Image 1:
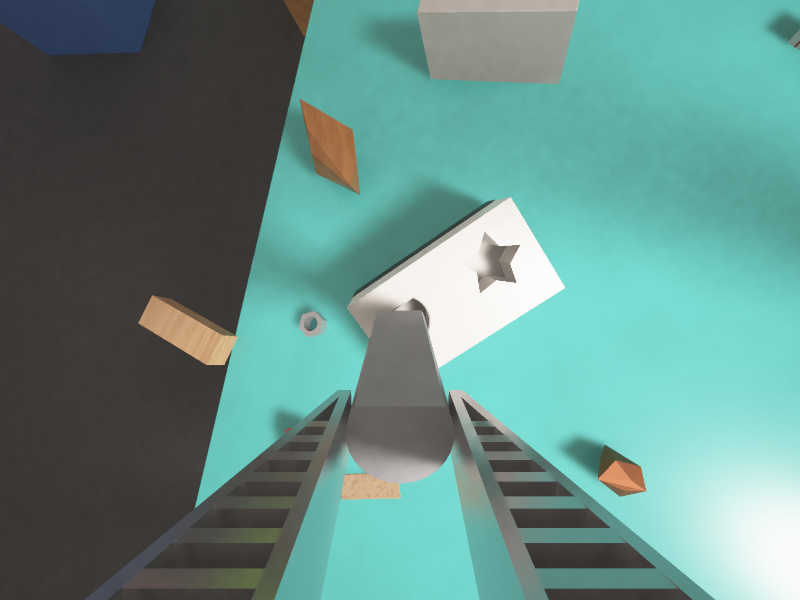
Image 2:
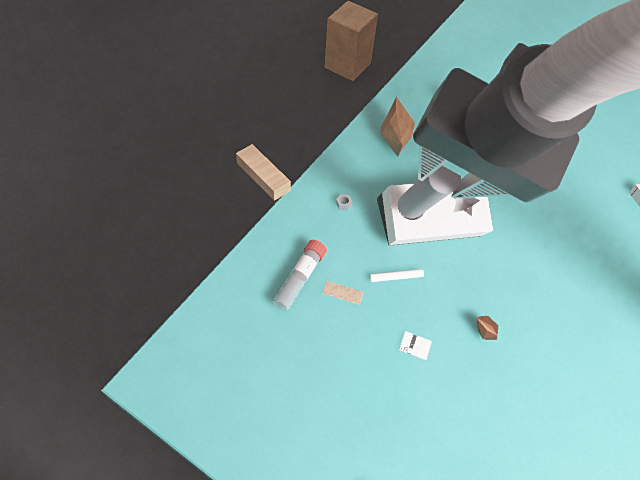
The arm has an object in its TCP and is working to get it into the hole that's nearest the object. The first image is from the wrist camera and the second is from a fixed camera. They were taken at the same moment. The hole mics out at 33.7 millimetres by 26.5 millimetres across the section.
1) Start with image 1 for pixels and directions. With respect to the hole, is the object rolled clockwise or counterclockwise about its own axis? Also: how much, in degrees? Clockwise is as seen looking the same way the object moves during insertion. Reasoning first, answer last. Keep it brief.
Across its tip, its midline runs from [374, 324] to [425, 324]
Matched to the hole, that would run from [378, 338] to [421, 310]
So it's rolled about 34° clockwise
=> Clockwise, 34 degrees
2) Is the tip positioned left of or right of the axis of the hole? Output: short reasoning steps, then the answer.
Tip at [399, 324], hole at [403, 321]
Gap along the axis ≈ 5.1 mm
Pushed straight in, it lands at [399, 322]
Its miss has a component of 3.7 px left
Scale that way ≈ 1.51 px/mm
Offset = 3.7 / 1.51 = 2.5 mm
=> Left
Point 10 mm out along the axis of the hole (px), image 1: [403, 325]
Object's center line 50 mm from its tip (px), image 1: [399, 350]
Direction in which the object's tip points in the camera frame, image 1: [0.00, -0.20, 0.98]
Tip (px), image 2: [410, 205]
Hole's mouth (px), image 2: [411, 206]
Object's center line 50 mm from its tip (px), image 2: [422, 195]
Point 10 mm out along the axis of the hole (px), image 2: [414, 204]
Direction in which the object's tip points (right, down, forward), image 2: [-0.10, 0.15, 0.98]
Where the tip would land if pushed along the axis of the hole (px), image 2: [409, 206]
